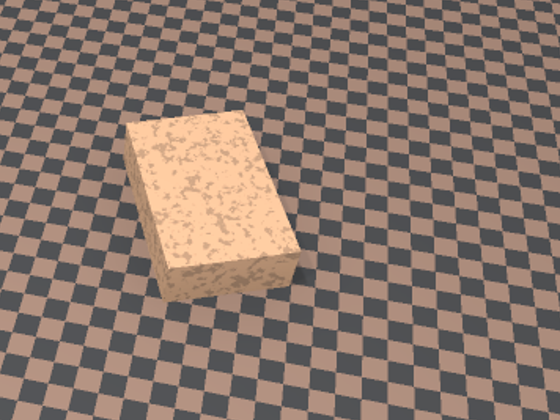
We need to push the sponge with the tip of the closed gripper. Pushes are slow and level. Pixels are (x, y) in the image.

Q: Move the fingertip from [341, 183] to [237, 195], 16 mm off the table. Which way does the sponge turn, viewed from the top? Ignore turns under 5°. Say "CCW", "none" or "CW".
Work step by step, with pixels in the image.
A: In the image, it goes mostly left.
The center of mass is at [204, 201].
The push's line passes through the center of mass.
Pushing left, through the center of mass, slides it with almost no turn.
Answer: none
